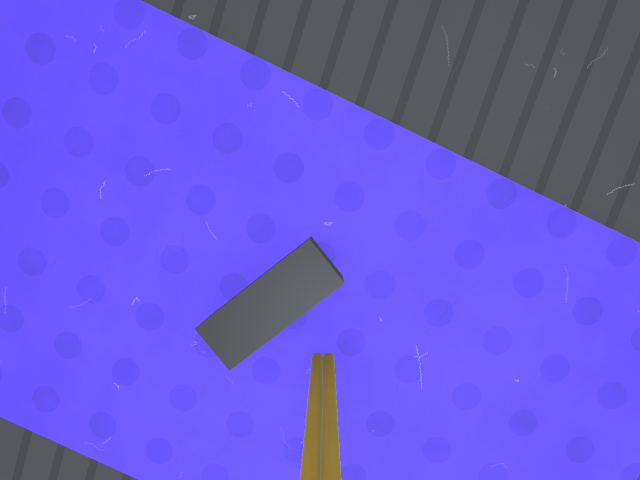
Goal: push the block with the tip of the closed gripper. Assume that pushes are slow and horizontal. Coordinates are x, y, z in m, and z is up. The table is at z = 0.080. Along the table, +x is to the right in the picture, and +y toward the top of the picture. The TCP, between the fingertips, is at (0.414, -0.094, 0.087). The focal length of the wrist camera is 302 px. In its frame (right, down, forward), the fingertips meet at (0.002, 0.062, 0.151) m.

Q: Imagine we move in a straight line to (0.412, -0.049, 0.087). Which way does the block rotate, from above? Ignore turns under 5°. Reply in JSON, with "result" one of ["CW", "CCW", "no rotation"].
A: {"result": "CCW"}
